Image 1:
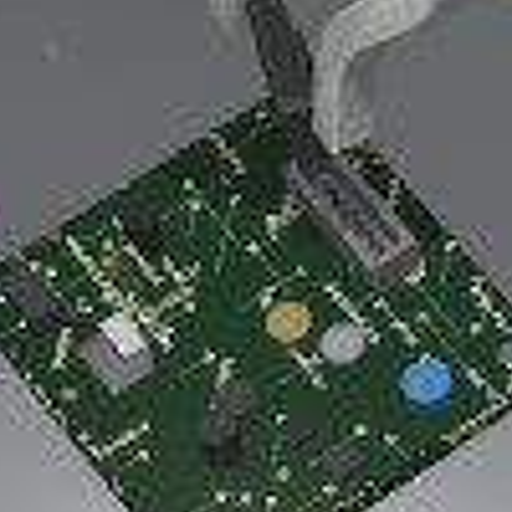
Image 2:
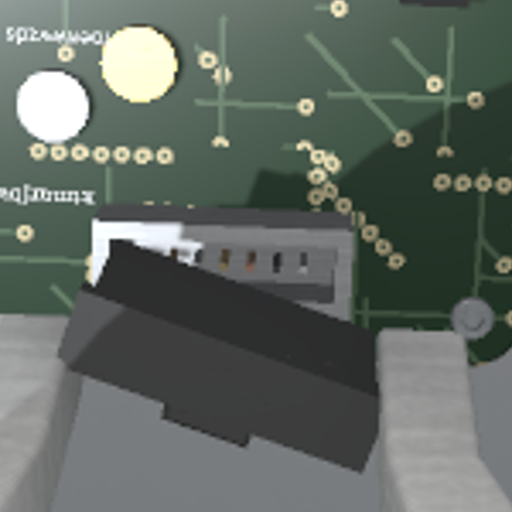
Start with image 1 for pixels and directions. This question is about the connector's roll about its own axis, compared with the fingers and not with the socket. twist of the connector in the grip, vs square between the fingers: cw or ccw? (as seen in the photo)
cw

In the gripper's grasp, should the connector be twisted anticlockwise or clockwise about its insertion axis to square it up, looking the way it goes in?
Anticlockwise

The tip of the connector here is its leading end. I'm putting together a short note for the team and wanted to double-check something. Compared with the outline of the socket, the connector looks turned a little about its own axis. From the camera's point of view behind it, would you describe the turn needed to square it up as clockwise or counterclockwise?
Counterclockwise

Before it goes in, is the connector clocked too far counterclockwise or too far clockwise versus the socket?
clockwise

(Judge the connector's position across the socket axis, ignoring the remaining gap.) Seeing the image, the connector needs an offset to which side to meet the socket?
The right

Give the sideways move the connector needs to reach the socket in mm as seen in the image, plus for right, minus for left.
+4.9 mm
